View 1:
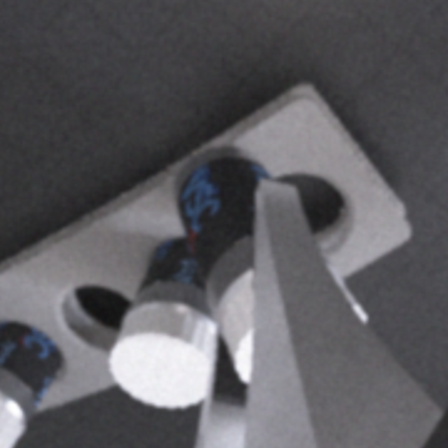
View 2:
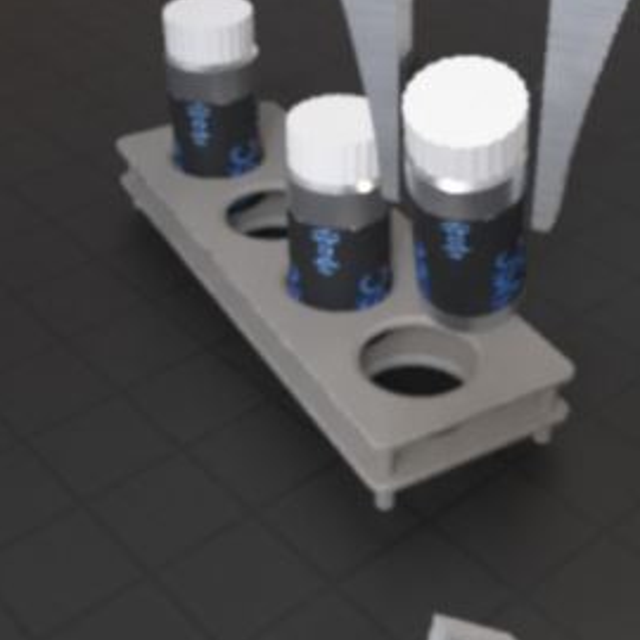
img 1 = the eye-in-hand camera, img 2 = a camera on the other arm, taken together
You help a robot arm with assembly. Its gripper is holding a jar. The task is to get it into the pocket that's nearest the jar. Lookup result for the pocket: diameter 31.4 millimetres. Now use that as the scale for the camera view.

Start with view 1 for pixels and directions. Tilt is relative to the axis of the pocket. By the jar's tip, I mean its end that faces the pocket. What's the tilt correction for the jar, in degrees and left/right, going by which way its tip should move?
20.3° right

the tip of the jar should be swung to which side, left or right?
right

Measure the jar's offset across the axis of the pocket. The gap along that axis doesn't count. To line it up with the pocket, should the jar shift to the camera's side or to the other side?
the other side

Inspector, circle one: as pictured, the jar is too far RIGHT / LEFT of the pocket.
Left

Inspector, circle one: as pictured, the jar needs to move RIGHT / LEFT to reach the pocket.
Right
